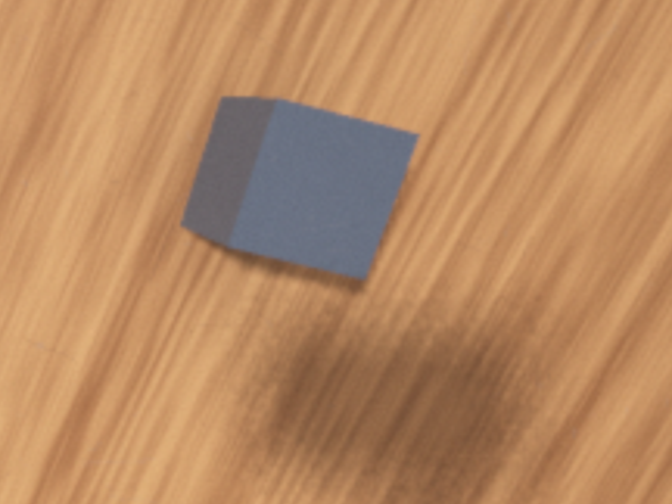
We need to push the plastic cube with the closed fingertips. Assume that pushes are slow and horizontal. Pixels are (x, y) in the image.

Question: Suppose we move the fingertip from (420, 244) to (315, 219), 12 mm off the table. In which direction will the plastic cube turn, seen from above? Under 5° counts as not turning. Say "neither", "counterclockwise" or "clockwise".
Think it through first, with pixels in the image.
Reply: In the image, it goes mostly left.
The center of mass is at (289, 183). Projected to the push's height, it's at (282, 182).
The push's line passes below the center of mass.
Pushing left, below the center of mass, turns it clockwise.
Answer: clockwise
